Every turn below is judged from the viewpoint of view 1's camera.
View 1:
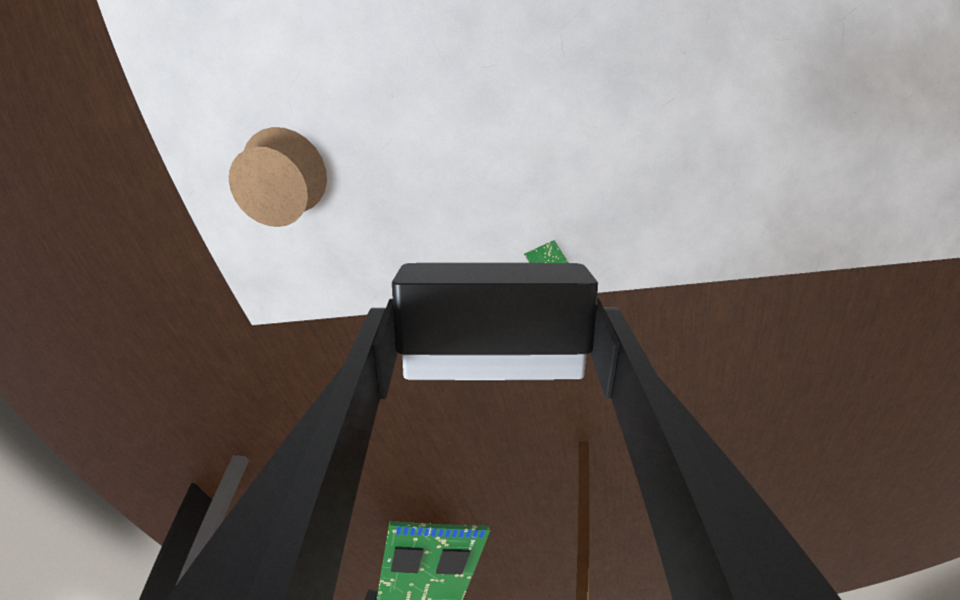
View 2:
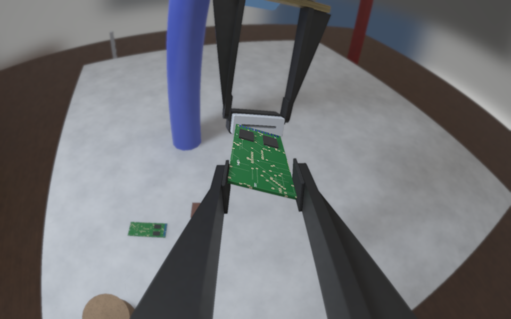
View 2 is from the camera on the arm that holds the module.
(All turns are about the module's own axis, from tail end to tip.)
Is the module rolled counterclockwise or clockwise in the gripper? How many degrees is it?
18 degrees counterclockwise
